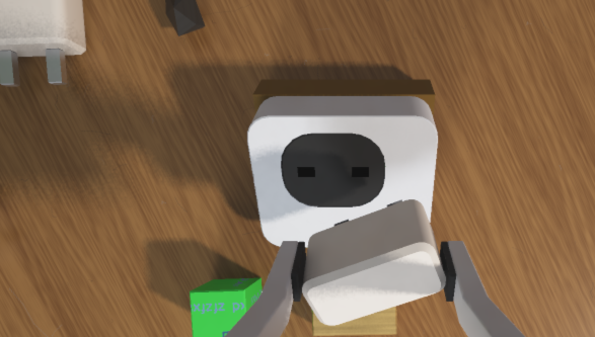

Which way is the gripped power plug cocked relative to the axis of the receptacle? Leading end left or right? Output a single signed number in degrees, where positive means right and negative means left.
-1

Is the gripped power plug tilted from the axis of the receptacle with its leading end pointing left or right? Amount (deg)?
left, 1°

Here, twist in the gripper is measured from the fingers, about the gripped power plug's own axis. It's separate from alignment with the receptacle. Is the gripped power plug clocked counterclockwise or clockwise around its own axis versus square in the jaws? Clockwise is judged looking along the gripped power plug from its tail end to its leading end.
counterclockwise

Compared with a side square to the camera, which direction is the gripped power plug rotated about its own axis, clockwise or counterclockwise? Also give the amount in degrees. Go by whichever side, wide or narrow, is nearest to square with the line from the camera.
counterclockwise, 18°

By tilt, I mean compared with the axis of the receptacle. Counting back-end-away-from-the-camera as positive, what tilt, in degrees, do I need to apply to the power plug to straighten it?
3 degrees

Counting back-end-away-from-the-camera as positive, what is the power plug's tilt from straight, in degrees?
-3 degrees

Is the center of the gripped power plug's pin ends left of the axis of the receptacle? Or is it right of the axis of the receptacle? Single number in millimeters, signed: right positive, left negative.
15

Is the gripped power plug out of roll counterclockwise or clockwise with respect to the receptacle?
counterclockwise

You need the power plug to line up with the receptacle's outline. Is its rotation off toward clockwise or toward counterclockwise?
It's off toward counterclockwise.

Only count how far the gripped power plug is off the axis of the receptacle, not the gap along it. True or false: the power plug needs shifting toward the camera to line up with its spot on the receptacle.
True

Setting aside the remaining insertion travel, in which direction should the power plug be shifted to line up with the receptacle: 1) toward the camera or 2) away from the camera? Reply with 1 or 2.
1

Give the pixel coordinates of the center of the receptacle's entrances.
(333, 172)

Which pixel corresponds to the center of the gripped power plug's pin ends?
(369, 215)

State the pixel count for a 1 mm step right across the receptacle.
2.5

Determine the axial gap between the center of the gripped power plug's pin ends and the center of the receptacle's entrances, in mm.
18 mm

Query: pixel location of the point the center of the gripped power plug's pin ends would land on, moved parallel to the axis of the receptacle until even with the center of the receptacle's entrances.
(369, 192)
